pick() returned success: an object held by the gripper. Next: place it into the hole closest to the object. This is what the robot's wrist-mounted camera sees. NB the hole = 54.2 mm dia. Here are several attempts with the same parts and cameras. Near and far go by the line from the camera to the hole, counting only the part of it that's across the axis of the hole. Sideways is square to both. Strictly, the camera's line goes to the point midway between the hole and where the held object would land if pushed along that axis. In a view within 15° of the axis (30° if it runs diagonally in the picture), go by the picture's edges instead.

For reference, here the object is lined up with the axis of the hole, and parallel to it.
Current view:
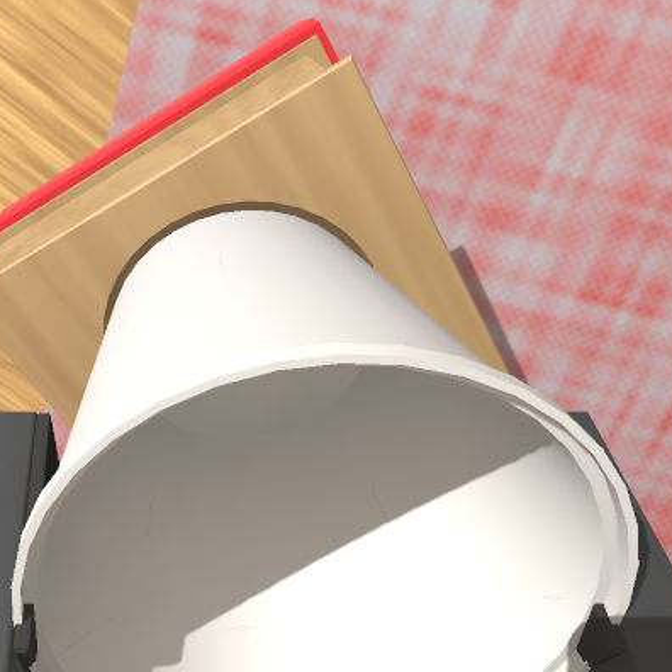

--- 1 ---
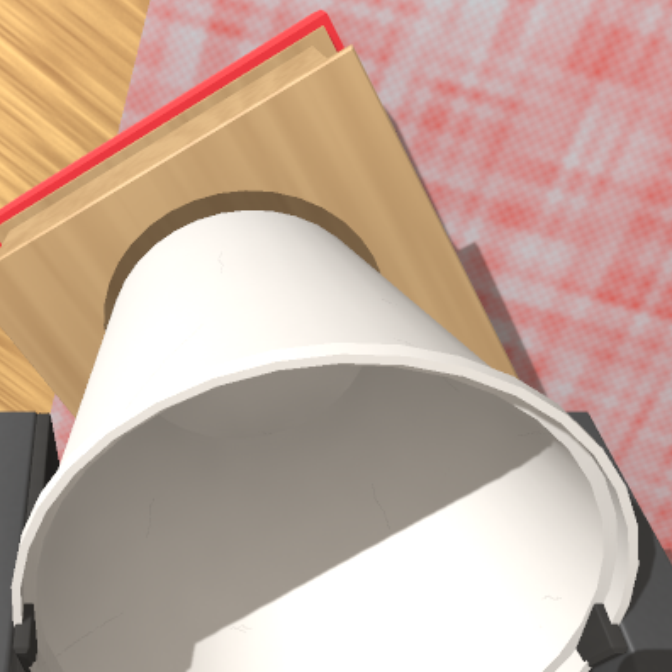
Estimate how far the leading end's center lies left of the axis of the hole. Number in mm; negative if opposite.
0.3
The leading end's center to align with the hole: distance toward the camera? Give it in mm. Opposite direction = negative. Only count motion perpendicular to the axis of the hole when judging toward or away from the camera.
1.5
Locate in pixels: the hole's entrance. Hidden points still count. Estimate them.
[243, 323]

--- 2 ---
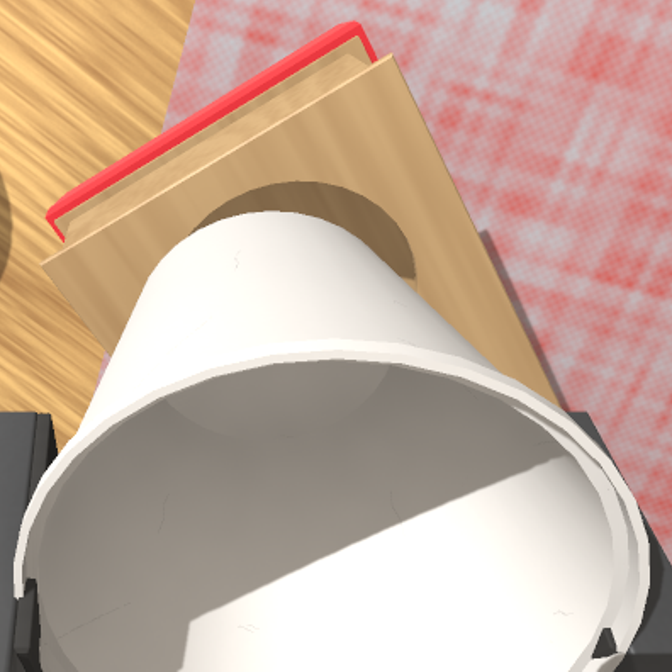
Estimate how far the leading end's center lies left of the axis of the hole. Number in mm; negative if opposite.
6.8
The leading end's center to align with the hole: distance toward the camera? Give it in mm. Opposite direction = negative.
-4.7
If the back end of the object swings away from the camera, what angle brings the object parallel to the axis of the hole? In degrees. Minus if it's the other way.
1
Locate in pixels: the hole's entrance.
[290, 300]

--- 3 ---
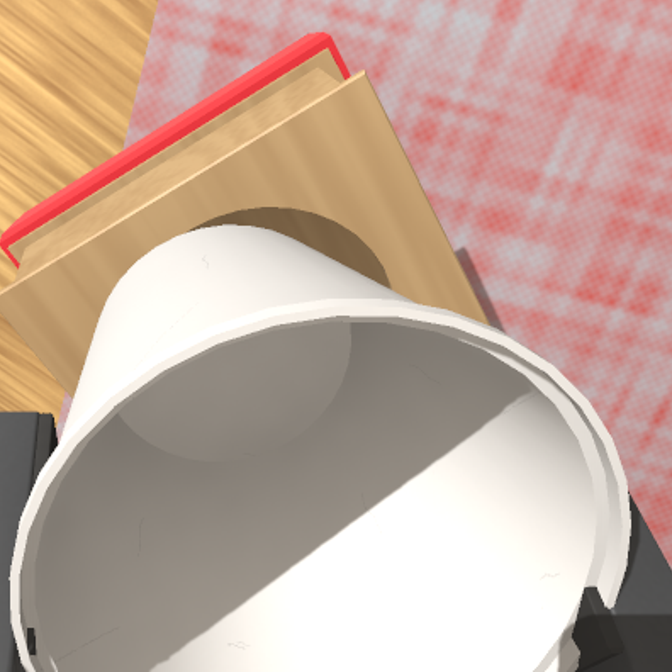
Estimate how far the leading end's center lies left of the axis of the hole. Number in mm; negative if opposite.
7.6
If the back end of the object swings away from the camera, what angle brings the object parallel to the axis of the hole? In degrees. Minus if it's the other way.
5
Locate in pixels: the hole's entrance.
[260, 332]

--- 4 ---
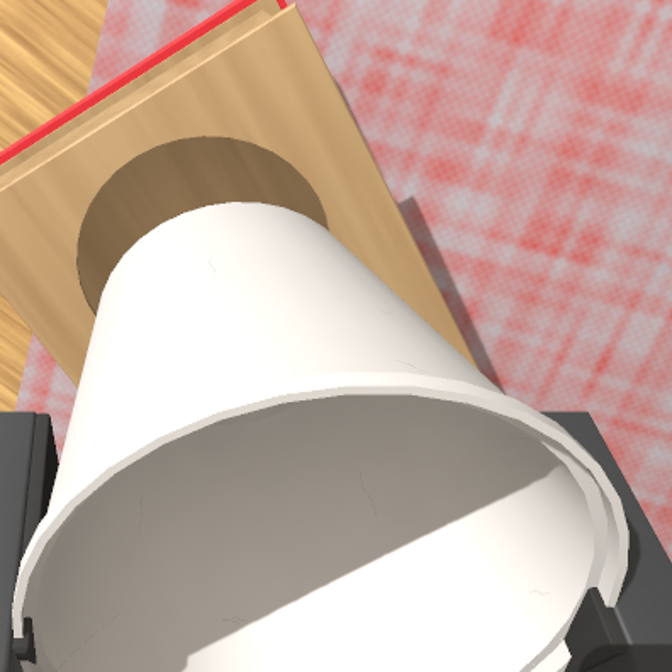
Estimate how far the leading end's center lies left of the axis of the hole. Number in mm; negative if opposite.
-2.5
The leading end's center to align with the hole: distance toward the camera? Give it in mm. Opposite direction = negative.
5.0
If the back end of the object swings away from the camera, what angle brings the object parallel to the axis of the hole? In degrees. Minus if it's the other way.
-4
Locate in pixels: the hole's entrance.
[203, 260]

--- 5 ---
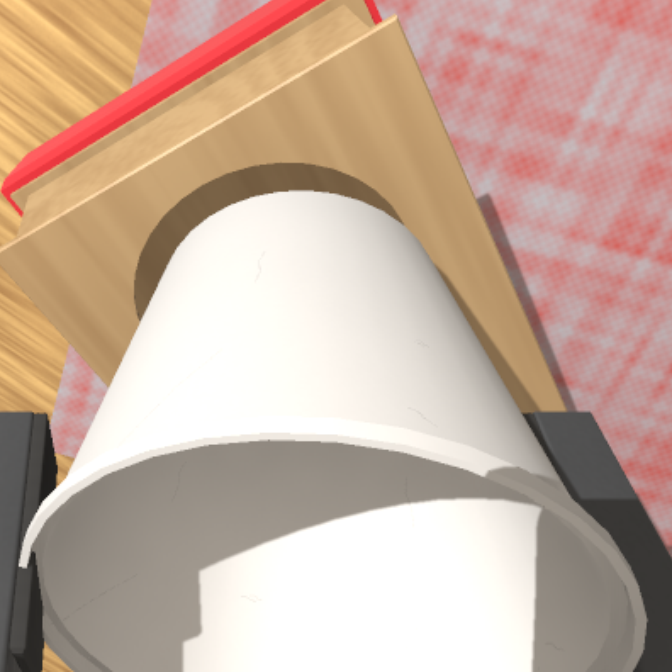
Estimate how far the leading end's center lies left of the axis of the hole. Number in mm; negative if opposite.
-3.1
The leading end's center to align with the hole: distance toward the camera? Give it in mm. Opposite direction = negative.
1.2
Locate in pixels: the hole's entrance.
[272, 290]
